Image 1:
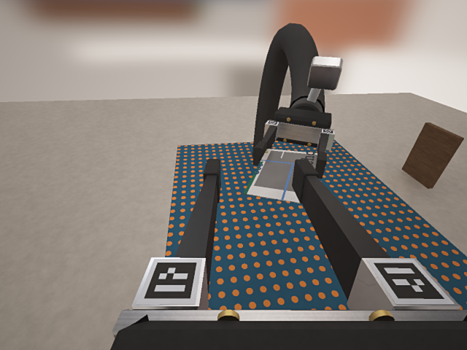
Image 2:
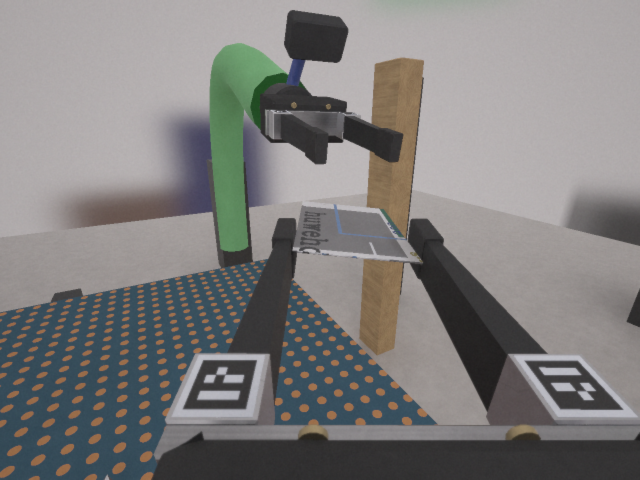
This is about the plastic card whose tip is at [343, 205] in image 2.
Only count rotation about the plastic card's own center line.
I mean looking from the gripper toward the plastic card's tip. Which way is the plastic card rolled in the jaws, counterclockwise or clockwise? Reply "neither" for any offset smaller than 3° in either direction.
Clockwise
